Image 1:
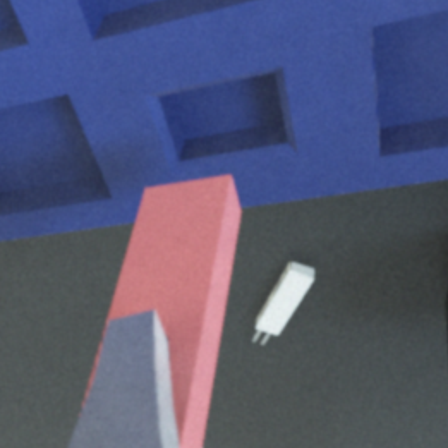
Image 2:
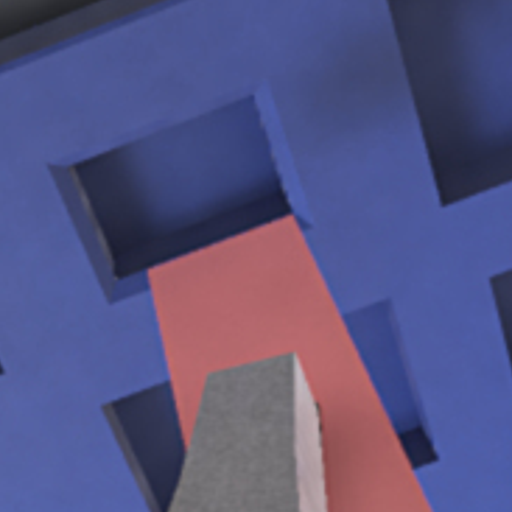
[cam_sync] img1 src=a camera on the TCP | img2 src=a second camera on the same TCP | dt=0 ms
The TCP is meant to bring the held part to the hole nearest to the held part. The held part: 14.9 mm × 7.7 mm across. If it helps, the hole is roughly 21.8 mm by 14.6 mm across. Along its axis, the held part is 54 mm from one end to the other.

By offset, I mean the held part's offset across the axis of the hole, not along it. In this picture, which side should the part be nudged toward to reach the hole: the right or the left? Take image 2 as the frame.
It should be nudged toward the left.

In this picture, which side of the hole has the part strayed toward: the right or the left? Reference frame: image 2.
It has strayed toward the right.

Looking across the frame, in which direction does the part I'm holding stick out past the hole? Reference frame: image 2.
To the right.

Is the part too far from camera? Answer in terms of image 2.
Yes

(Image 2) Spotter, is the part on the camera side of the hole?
No
